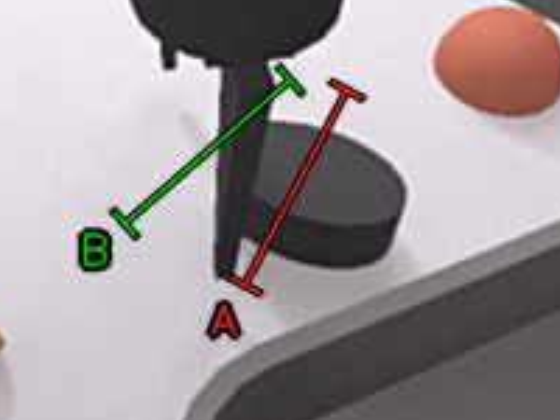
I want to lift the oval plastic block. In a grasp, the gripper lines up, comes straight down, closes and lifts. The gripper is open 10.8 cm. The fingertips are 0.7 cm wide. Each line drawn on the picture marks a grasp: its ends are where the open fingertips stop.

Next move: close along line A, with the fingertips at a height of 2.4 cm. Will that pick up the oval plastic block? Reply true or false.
true
